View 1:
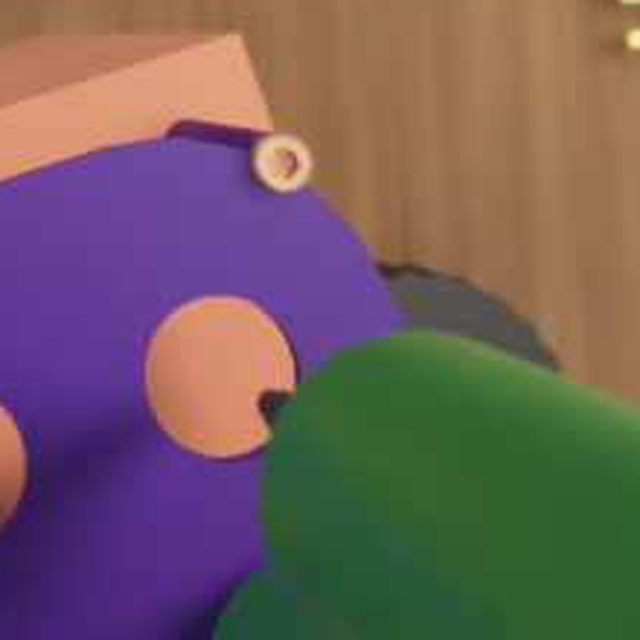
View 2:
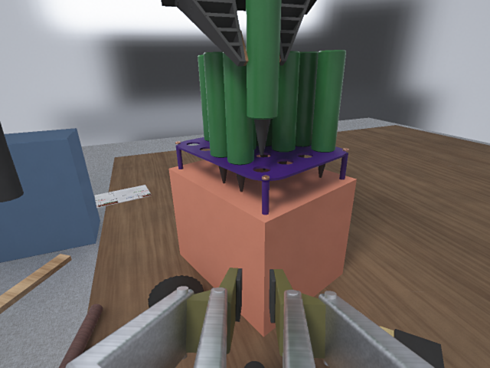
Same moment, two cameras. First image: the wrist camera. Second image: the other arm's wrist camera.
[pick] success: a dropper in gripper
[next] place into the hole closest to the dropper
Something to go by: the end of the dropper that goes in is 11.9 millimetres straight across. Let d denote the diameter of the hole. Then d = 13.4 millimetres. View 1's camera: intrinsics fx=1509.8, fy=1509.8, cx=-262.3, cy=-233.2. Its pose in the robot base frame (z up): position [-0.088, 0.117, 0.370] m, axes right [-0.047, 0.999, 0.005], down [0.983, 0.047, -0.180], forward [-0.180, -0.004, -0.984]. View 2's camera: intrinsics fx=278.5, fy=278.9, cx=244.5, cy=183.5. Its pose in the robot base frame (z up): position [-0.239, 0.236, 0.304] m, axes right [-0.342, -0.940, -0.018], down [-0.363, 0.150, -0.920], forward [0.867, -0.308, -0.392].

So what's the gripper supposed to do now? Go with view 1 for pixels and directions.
It's lined up and straight, so slide it straight in.
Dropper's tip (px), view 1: (271, 404)
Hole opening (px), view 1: (223, 378)
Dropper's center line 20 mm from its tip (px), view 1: (378, 476)
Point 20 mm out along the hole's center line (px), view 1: (312, 438)
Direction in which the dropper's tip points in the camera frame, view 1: [0.00, 0.18, 0.98]
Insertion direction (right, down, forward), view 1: [0.00, 0.18, 0.98]
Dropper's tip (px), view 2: (261, 154)
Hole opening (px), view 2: (261, 169)
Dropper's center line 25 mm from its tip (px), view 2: (262, 119)
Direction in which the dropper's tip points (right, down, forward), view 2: [0.01, 0.92, 0.39]
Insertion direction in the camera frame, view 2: [0.02, 0.92, 0.39]
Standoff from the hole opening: 11.2 mm
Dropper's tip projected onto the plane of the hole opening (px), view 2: (261, 169)
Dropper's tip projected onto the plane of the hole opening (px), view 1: (225, 374)
